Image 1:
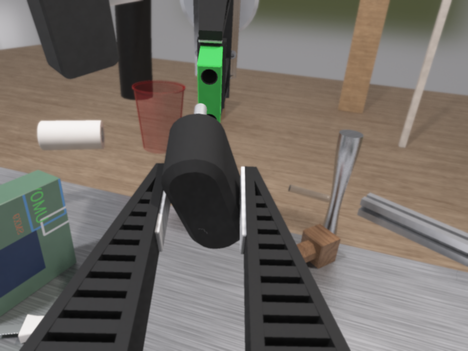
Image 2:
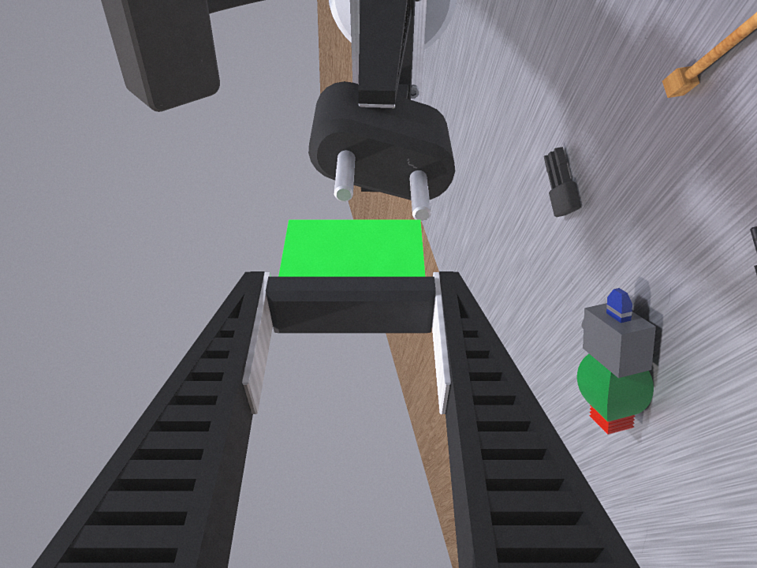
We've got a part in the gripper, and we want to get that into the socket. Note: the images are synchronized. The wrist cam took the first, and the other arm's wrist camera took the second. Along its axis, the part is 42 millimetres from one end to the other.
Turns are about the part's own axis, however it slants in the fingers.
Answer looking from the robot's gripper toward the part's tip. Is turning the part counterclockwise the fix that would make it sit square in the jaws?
no

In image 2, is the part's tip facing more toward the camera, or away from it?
toward

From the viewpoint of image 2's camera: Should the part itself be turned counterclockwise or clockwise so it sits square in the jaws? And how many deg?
counterclockwise, 17°
